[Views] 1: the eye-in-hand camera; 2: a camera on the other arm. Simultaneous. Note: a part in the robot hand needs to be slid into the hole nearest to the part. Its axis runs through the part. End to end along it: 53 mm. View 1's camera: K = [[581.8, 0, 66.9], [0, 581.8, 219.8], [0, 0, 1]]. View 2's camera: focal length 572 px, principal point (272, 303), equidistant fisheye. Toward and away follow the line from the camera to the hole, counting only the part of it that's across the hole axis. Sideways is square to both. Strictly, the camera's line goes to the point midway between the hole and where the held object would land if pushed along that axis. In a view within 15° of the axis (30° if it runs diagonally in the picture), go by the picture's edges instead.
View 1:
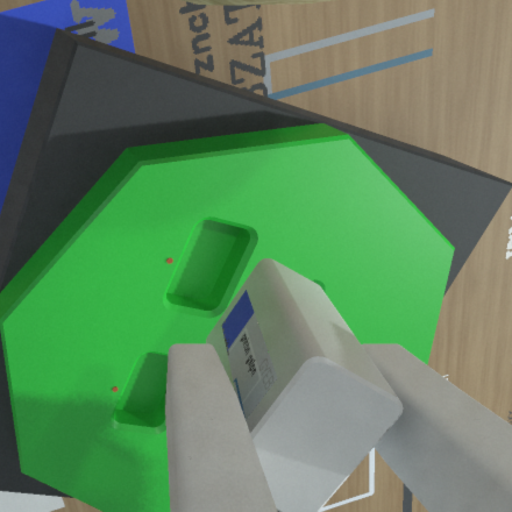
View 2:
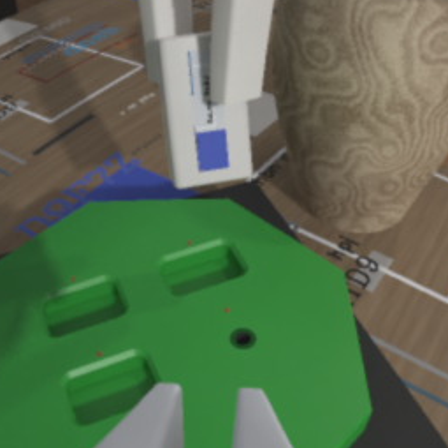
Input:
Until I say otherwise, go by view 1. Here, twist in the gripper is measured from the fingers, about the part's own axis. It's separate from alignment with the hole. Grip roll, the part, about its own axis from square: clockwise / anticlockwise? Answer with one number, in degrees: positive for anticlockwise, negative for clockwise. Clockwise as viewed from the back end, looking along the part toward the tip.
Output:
-28

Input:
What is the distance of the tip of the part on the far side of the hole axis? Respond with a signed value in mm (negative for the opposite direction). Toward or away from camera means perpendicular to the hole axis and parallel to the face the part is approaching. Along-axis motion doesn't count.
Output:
-8.2

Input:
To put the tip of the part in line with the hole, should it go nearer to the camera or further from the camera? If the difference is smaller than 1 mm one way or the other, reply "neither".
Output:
further

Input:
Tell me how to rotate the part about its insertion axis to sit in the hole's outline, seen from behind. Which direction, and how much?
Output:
Counterclockwise, 10 degrees

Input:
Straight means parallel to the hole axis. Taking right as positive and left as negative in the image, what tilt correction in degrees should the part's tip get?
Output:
-9°

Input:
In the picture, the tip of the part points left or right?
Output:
right

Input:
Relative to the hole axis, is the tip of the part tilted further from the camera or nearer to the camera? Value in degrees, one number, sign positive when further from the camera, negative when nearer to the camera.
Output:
20

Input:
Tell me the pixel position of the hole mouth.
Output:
(210, 269)

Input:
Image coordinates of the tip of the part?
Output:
(262, 316)

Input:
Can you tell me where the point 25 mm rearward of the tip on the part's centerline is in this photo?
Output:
(280, 364)

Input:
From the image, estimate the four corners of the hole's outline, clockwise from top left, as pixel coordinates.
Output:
(201, 219), (256, 233), (217, 315), (164, 304)

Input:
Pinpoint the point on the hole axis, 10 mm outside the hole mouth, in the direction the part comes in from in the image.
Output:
(222, 285)

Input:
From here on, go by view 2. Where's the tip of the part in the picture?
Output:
(210, 177)

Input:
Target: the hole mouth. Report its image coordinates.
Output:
(202, 266)

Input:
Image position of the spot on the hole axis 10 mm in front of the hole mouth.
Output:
(201, 248)

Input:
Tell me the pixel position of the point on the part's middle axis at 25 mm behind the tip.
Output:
(203, 110)

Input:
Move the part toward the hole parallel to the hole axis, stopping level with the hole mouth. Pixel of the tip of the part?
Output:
(212, 252)

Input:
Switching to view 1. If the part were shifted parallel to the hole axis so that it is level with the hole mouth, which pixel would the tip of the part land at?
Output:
(203, 247)

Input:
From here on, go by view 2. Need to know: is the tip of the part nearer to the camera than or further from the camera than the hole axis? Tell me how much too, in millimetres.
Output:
further, 7.5 mm

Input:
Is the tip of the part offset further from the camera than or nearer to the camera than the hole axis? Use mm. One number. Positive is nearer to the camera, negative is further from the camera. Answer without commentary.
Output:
-7.5
